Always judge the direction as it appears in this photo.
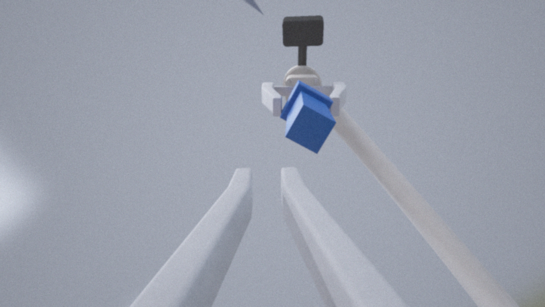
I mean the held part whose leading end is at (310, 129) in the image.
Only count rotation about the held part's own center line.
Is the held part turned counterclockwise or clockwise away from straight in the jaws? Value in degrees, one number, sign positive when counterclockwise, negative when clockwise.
-29
